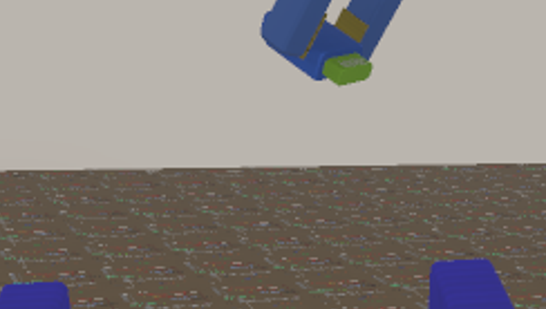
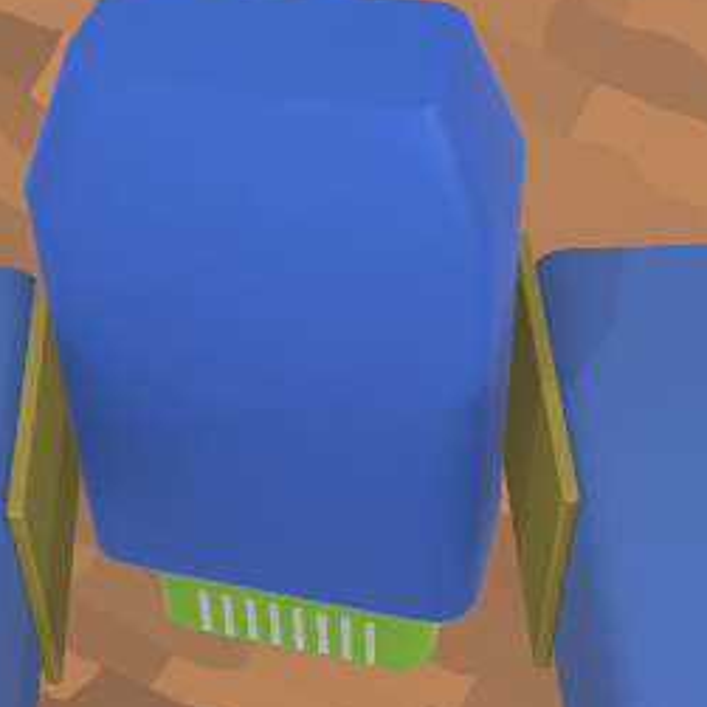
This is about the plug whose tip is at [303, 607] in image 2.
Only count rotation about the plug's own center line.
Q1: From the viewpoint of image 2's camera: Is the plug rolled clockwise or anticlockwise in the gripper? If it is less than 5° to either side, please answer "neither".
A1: clockwise

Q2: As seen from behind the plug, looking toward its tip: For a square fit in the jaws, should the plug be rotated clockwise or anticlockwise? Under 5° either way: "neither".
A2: anticlockwise

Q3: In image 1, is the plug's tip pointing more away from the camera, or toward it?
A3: toward

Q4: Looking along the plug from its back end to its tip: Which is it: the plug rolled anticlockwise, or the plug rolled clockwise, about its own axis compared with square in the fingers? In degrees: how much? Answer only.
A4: 17° clockwise

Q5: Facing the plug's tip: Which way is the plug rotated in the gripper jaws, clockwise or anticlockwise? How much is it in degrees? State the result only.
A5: 17° anticlockwise

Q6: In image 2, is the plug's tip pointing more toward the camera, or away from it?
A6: away
